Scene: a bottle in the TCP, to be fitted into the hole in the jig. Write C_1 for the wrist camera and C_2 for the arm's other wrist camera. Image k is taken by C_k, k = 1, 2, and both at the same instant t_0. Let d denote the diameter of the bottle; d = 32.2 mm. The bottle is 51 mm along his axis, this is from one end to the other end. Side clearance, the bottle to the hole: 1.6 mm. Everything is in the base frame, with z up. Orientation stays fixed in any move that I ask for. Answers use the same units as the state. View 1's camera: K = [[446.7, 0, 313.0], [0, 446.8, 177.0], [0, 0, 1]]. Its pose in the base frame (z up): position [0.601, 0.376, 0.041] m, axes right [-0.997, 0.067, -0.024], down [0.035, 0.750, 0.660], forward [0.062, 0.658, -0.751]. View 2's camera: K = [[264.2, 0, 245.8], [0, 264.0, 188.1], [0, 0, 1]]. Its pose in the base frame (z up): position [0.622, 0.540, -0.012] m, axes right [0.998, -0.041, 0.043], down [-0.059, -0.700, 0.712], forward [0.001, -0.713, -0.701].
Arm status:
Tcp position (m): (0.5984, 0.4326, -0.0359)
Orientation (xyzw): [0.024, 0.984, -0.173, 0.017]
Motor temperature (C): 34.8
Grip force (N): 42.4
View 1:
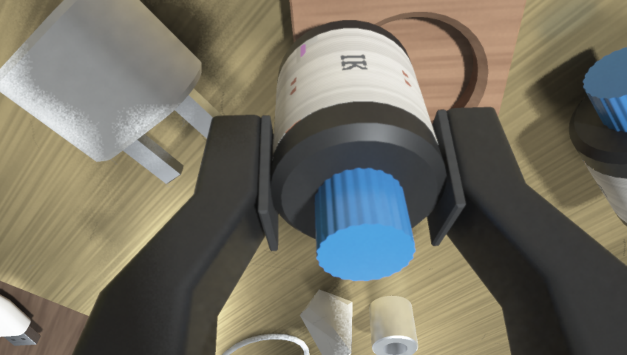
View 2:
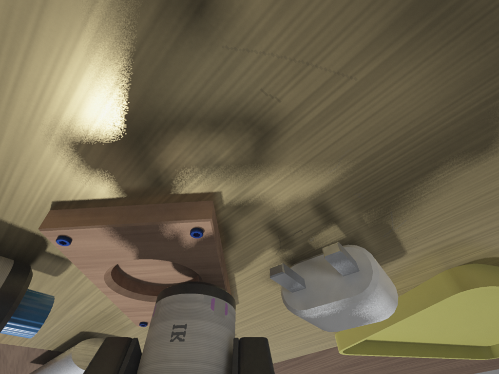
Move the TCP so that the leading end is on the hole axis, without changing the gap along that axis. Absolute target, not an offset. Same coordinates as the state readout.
(0.5816, 0.4386, -0.0359)
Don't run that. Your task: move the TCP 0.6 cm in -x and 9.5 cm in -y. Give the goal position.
(0.5924, 0.3376, -0.0359)
